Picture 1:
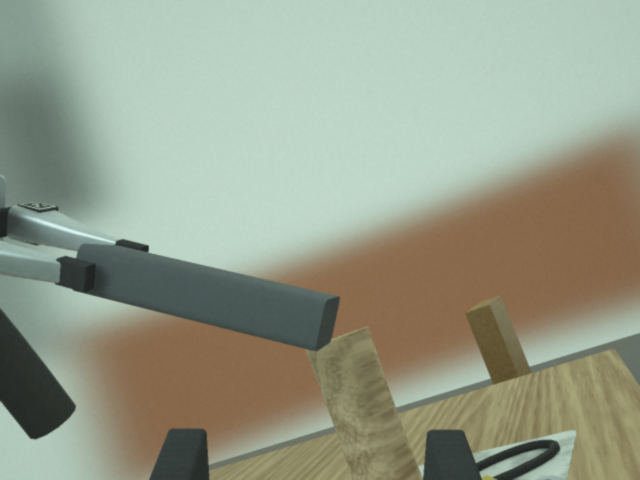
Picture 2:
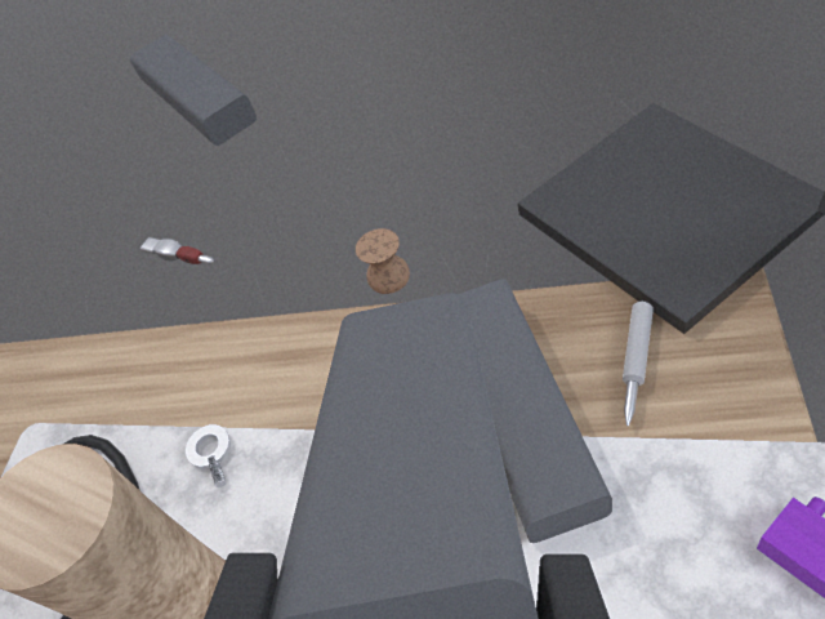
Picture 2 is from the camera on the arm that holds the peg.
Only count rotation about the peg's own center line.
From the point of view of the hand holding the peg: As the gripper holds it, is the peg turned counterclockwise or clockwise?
Counterclockwise
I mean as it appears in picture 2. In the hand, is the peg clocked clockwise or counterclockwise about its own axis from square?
Counterclockwise
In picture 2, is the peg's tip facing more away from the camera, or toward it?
Away
